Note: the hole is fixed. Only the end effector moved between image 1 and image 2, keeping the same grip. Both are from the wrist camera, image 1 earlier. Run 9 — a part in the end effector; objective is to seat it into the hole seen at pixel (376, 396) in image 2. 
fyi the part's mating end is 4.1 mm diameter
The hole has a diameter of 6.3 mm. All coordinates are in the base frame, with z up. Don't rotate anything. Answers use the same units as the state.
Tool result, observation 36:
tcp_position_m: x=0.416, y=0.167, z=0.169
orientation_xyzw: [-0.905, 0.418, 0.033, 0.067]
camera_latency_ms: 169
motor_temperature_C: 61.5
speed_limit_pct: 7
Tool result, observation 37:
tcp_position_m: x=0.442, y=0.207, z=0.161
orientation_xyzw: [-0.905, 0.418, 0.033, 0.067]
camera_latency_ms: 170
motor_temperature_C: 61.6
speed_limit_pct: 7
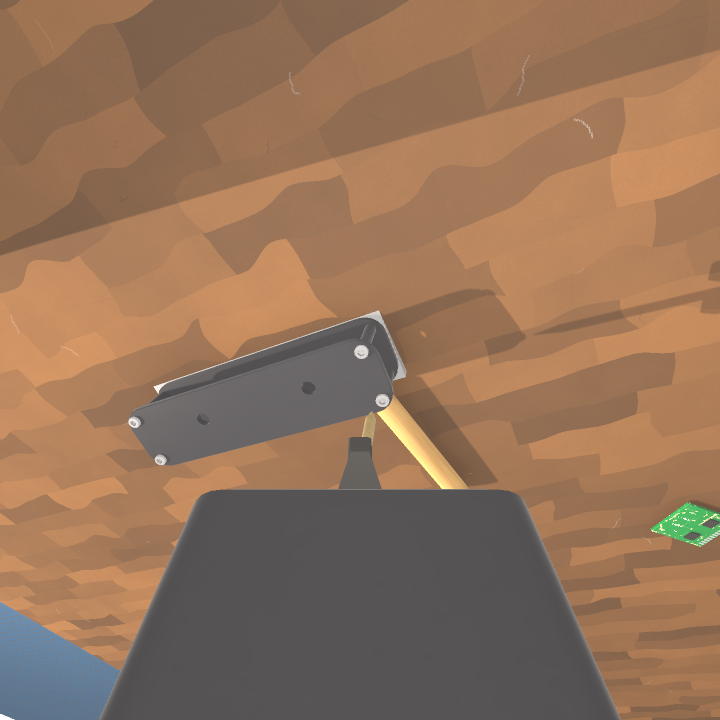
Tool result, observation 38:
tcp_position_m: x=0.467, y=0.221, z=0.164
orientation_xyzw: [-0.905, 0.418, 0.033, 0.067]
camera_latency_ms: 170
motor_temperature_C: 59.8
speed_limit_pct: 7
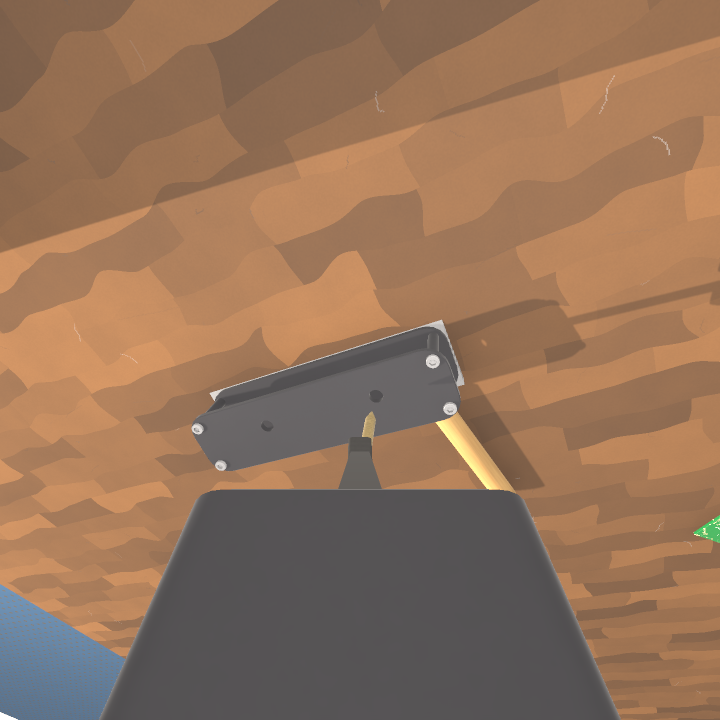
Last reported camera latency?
170 ms

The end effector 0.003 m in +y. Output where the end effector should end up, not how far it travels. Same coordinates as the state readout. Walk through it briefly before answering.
Now at x=0.467, y=0.221, z=0.164
Move by x=0.000, y=0.003, z=0.000
x: 0.467 + 0.000 = 0.467
y: 0.221 + 0.003 = 0.224
z: 0.164 + 0.000 = 0.164
Answer: x=0.467, y=0.224, z=0.164
